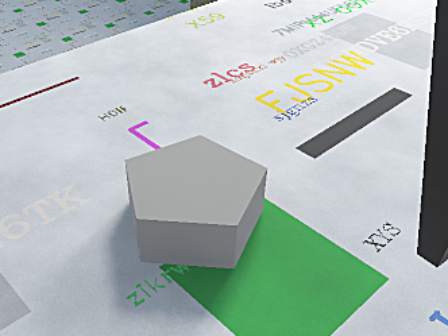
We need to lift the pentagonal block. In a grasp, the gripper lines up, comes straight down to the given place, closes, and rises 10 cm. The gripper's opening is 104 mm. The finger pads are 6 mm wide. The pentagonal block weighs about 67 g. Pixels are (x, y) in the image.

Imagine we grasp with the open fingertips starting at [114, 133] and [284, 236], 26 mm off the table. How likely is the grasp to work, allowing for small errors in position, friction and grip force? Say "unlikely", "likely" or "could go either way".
could go either way
